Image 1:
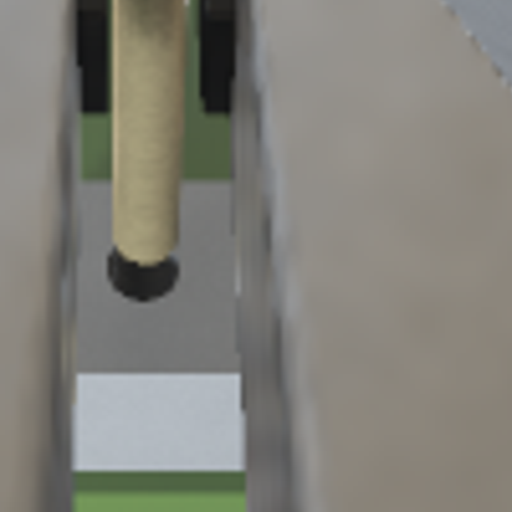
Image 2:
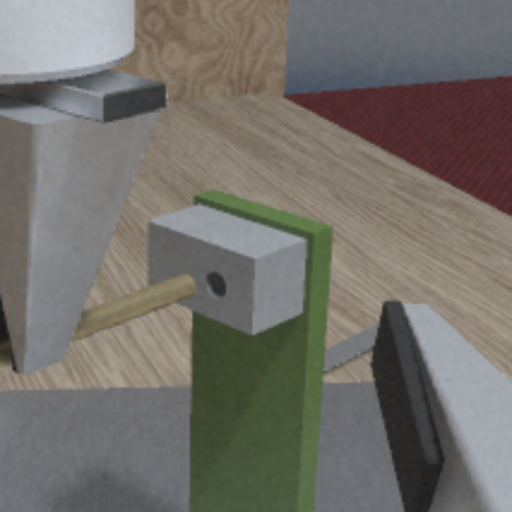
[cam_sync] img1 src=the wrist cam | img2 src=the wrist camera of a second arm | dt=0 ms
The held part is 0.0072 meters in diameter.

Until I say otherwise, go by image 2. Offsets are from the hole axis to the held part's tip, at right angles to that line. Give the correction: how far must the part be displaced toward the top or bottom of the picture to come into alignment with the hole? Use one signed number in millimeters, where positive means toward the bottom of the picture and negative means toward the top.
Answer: +2.9 mm
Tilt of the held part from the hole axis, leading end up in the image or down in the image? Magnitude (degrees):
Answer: 0°
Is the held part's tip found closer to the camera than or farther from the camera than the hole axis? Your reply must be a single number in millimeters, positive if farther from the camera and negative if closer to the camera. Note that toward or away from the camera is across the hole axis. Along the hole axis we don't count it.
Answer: -1.5
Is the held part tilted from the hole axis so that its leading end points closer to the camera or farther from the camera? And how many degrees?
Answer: 0°
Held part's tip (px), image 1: x=146, y=234
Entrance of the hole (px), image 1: x=143, y=267
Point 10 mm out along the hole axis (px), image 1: x=144, y=218
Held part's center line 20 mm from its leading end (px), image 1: x=148, y=123
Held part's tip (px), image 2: x=187, y=285
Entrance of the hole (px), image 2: x=215, y=285
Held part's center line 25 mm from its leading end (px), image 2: x=123, y=309
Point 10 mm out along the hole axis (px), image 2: x=192, y=294
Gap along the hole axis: 12.1 mm
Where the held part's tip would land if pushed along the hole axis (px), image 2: x=215, y=274
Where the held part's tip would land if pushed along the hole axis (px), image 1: x=145, y=293
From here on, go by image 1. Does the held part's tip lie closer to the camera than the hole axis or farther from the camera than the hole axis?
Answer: Closer
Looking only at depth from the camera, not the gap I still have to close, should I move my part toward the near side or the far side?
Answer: Toward the far side.
